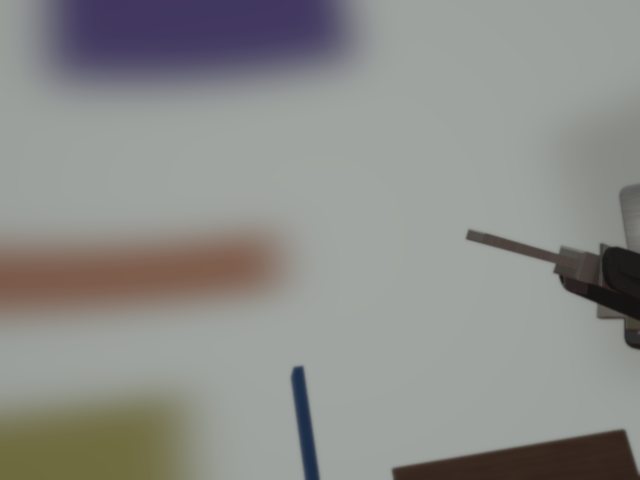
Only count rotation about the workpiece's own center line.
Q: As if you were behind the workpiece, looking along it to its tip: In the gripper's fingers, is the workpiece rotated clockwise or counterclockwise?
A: Counterclockwise
